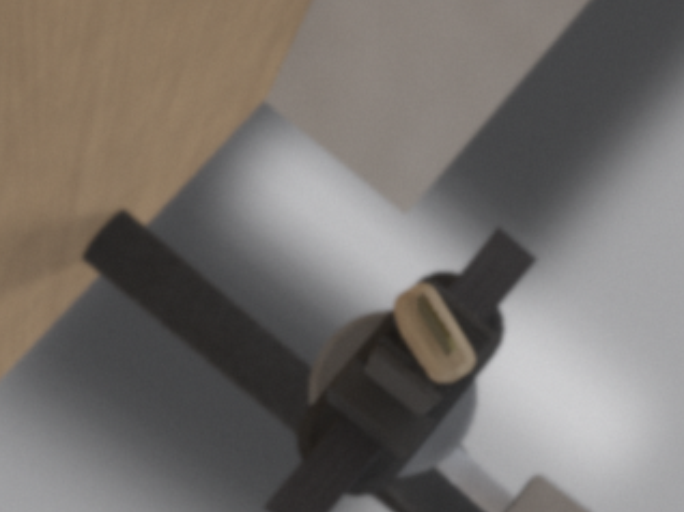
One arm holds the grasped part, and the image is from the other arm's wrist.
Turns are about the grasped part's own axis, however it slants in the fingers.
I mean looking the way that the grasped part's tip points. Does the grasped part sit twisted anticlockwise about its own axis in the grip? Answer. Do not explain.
yes
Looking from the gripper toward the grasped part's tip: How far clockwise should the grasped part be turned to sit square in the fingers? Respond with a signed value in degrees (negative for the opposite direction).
19
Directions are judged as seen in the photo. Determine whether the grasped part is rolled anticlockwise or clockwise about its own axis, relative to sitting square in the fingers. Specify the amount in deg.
clockwise, 19 degrees
